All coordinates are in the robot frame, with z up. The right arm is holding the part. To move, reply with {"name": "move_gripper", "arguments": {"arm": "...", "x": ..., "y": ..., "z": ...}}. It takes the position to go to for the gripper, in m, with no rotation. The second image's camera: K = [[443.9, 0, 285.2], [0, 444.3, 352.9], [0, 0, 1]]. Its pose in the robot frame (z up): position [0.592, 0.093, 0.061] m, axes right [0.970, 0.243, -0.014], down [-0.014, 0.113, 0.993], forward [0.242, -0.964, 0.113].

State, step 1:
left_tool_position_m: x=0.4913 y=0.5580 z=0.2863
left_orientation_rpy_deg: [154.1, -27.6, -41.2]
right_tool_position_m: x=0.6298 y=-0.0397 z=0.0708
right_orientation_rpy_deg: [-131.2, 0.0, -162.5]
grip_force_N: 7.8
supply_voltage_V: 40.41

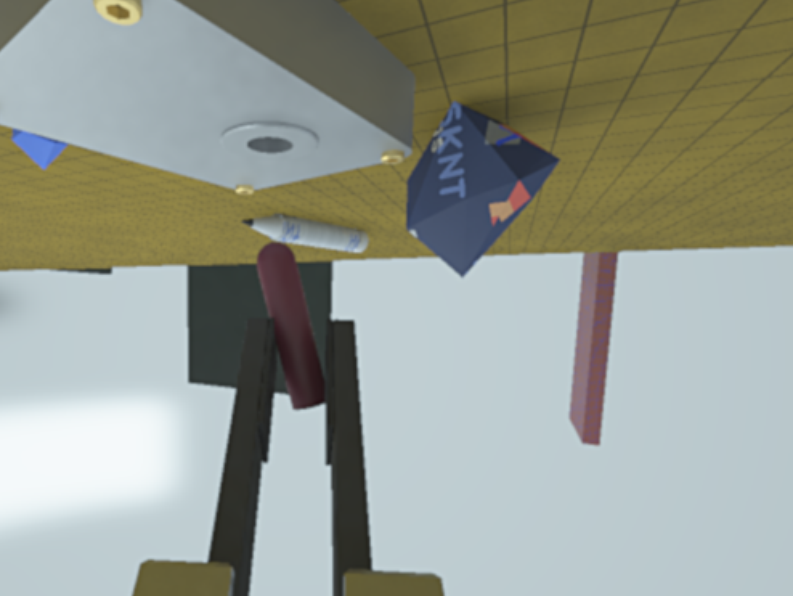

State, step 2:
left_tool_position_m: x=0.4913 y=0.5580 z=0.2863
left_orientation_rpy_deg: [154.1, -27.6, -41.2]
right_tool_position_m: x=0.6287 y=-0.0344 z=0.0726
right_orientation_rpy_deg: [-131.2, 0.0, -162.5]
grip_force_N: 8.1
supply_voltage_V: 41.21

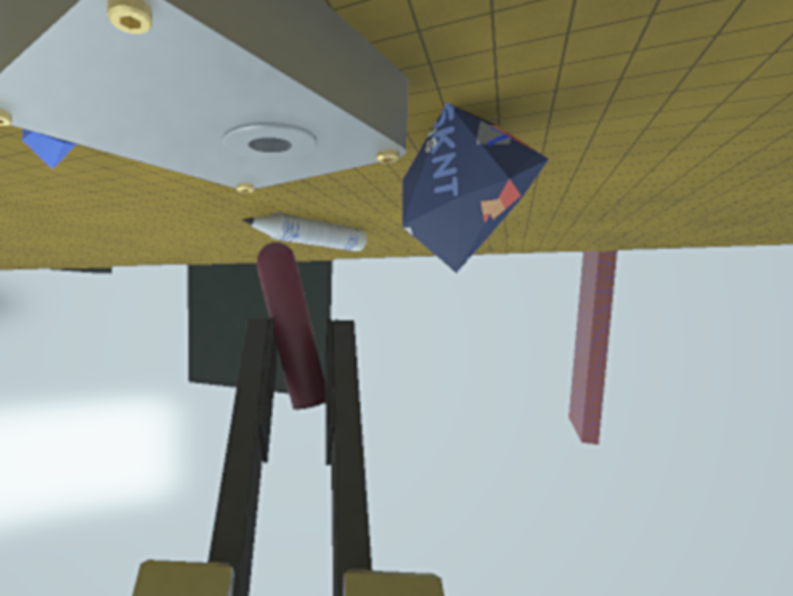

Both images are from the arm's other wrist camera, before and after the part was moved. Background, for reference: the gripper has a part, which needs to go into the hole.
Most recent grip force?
8.1 N
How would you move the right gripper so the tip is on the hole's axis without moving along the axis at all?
{"name": "move_gripper", "arguments": {"arm": "right", "x": 0.6267, "y": -0.0279, "z": 0.0726}}
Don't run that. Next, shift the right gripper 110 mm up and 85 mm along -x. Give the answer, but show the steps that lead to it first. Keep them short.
Now at x=0.6287 y=-0.0344 z=0.0726
Move by x=-0.0850 y=0.0000 z=0.1100
x: 0.6287 - 0.0850 = 0.5437
y: -0.0344 + 0.0000 = -0.0344
z: 0.0726 + 0.1100 = 0.1826
=> {"name": "move_gripper", "arguments": {"arm": "right", "x": 0.5437, "y": -0.0344, "z": 0.1826}}
